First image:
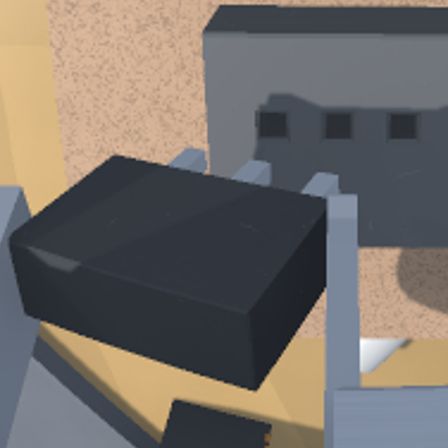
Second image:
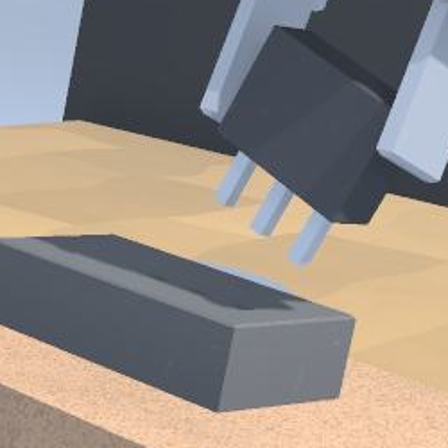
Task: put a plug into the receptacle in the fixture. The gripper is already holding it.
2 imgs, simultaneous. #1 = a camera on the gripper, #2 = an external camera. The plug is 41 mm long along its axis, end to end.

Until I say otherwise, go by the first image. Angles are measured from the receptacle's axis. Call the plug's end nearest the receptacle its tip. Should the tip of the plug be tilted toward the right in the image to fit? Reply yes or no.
no
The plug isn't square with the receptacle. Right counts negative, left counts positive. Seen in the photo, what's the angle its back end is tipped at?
18°
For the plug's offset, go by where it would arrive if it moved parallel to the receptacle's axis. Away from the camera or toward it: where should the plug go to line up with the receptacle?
Toward it
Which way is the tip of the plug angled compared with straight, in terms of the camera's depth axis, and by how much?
Toward the camera, 6°
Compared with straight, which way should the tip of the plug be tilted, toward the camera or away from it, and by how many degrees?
Away from the camera, 6°
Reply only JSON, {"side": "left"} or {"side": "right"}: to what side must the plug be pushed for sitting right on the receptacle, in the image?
{"side": "right"}
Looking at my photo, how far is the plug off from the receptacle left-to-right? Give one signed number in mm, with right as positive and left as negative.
-12.0 mm
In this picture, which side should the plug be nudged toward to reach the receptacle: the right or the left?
It should be nudged toward the right.
